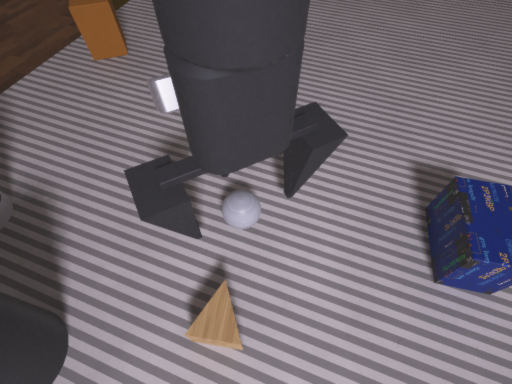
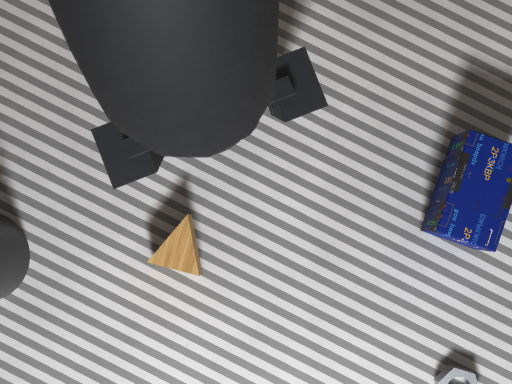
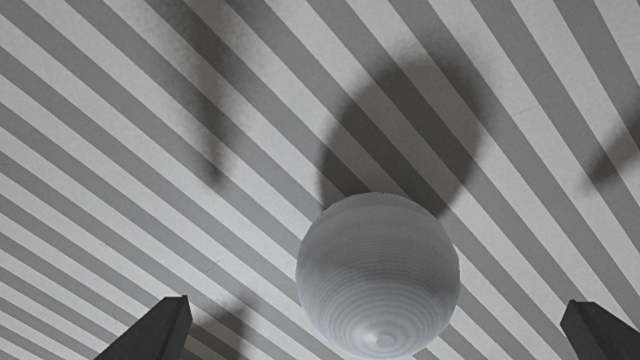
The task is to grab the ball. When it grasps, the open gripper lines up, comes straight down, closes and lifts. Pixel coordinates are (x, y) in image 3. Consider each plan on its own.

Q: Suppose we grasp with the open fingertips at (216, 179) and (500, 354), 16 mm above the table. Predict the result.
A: It's held firmly, and lifts cleanly.

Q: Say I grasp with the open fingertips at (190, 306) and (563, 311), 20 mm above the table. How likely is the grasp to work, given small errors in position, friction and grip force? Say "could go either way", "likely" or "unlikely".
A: could go either way
